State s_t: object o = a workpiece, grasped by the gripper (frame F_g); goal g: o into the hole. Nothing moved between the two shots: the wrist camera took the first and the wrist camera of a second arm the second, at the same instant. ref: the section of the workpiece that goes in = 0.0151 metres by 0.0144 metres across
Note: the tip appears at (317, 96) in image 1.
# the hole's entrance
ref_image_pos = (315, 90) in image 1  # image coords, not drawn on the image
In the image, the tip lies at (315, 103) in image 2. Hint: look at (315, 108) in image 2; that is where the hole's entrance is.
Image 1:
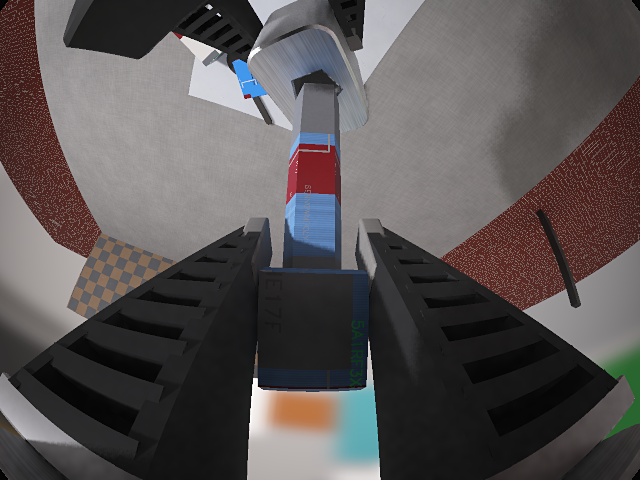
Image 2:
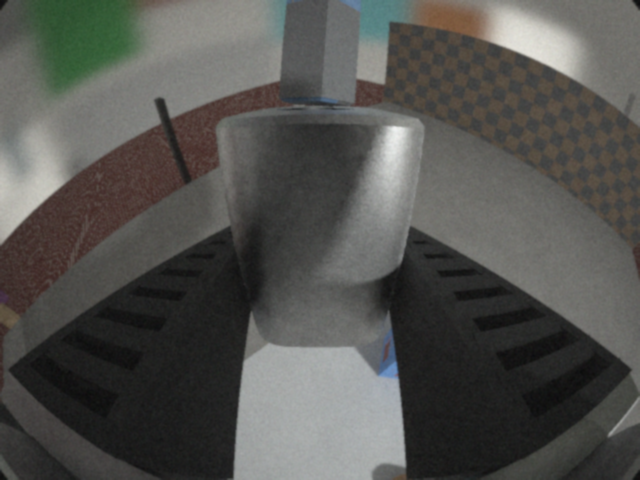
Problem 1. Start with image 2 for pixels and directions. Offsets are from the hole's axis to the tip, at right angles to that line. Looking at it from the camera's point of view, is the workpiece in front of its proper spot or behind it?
behind
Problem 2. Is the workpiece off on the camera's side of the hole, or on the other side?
the other side
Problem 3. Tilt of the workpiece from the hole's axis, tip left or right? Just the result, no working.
Left
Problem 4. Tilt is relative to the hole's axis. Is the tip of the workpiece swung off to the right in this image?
No.
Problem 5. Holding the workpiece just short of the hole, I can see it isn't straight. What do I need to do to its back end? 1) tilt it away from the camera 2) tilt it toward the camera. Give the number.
2
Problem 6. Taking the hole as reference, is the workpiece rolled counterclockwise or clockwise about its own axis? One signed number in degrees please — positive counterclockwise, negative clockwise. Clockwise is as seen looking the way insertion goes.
-28.4
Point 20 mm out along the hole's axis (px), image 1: (315, 130)
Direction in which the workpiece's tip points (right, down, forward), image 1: [0.02, -0.97, 0.23]
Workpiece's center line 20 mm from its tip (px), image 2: (321, 18)
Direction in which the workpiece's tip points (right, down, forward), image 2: [-0.06, 0.89, 0.45]
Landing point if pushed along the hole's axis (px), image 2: (315, 108)
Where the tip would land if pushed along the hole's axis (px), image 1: (317, 94)
